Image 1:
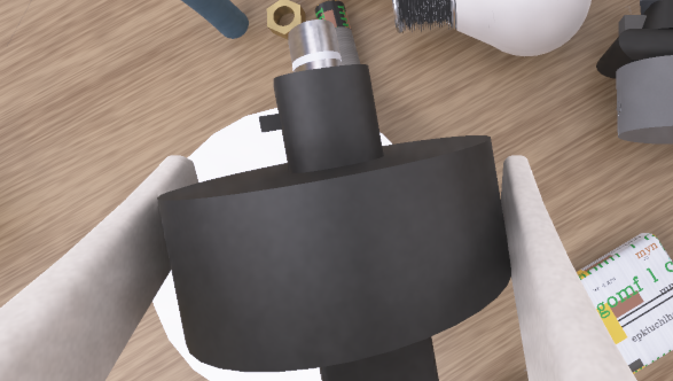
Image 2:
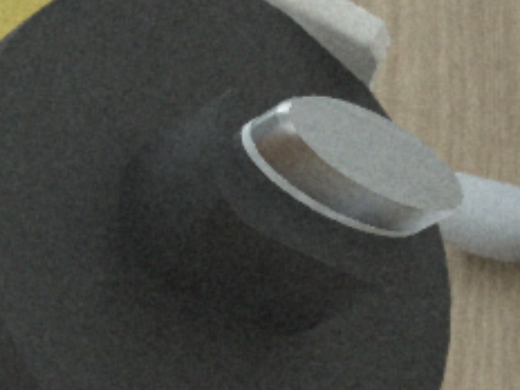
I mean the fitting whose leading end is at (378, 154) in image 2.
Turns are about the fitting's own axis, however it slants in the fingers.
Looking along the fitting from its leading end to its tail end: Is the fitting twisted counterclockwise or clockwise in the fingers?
counterclockwise
